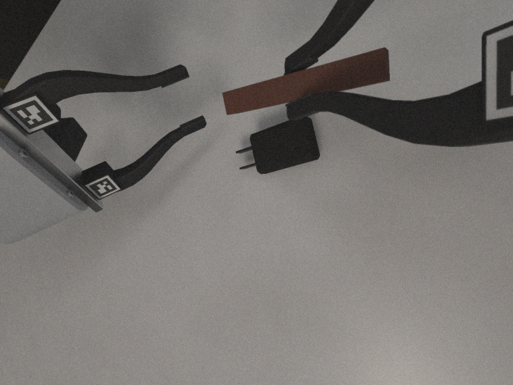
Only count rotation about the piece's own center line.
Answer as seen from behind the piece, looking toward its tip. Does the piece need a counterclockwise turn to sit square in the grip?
no
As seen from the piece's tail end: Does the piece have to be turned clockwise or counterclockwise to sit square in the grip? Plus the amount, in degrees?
clockwise, 14°
